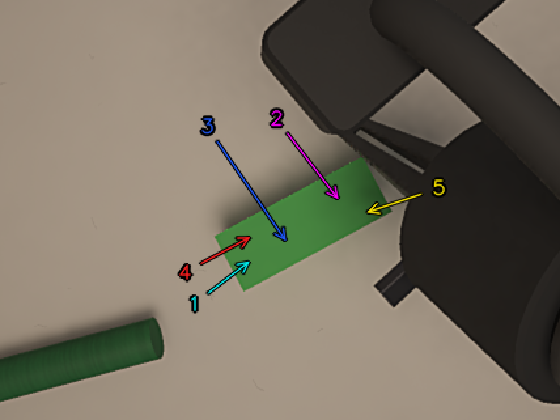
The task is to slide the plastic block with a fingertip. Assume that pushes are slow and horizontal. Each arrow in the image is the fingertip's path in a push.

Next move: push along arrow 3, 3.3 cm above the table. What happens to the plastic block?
It slides, and turns counterclockwise by about 30° (seen from above).
